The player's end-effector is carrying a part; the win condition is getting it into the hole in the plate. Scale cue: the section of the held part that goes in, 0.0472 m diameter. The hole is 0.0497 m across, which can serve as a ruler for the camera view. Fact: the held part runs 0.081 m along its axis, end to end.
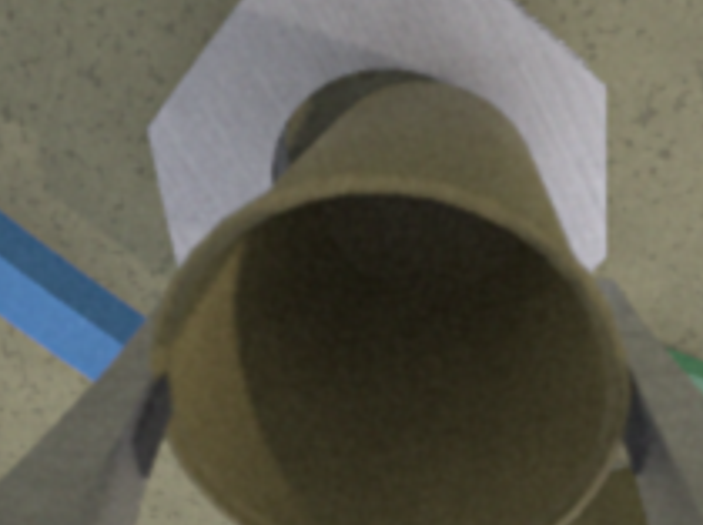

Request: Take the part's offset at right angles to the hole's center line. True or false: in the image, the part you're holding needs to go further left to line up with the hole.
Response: True
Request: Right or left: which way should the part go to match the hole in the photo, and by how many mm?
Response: Left, 8.3 mm
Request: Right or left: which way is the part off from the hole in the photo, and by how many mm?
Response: Right, 8.3 mm
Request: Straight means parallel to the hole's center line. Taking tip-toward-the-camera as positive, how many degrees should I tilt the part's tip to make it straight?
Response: 4 degrees
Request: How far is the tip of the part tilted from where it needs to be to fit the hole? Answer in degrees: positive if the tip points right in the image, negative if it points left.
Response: +5°
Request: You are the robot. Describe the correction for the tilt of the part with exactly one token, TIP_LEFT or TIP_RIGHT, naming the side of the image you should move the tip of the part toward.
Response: TIP_LEFT
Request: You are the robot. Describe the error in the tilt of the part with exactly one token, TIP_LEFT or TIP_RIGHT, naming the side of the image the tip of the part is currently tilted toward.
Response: TIP_RIGHT
